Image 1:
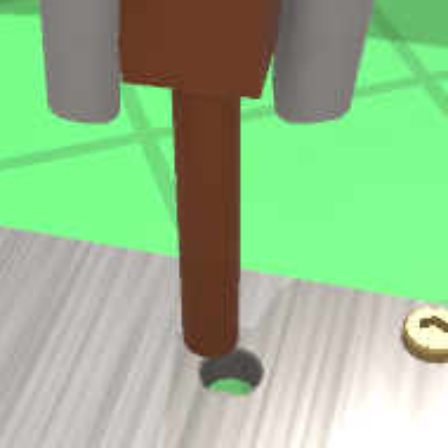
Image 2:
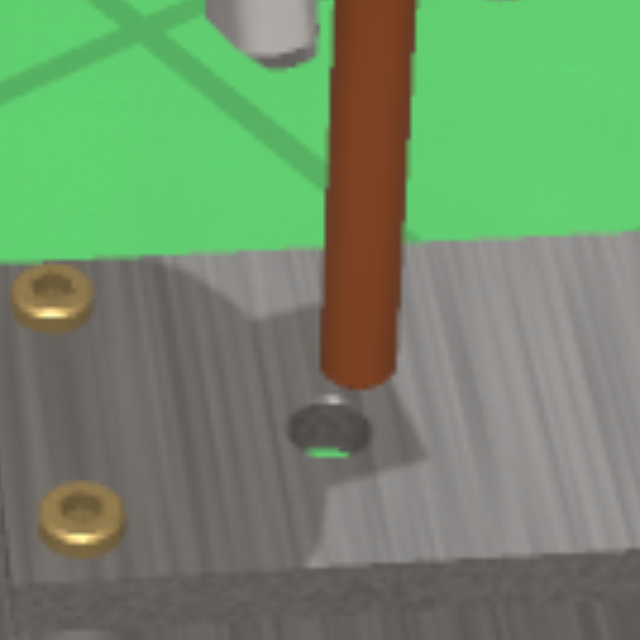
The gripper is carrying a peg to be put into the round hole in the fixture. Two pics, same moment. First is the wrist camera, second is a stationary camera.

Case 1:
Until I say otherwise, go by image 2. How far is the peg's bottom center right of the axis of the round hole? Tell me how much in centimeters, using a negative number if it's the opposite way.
0.18
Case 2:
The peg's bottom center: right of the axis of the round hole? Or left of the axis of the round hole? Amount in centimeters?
right, 0.18 cm
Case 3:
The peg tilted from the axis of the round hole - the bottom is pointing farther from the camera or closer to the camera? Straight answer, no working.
closer
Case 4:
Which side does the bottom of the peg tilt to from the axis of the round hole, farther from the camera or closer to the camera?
closer
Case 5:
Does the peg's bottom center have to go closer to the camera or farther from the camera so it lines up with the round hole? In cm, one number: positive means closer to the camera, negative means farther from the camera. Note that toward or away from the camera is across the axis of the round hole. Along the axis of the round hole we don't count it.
0.08
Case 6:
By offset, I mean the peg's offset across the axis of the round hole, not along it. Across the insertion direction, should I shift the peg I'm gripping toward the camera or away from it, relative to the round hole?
I should shift it toward the camera.
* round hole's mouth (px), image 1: [230, 371]
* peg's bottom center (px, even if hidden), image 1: [211, 340]
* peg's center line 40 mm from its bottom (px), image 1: [204, 17]
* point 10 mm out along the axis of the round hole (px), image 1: [230, 305]
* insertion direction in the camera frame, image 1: [0.06, 0.76, 0.64]
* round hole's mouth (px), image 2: [329, 427]
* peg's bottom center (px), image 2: [357, 372]
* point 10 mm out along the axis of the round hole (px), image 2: [336, 324]
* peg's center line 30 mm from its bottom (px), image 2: [373, 31]
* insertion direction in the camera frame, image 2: [-0.02, 0.71, 0.70]
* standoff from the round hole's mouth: 0.49 cm
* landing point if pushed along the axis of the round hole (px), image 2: [353, 421]
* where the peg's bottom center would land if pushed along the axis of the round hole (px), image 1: [211, 371]
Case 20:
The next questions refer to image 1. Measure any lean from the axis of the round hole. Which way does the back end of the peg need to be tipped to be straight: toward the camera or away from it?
The back end needs to be tipped away from the camera.
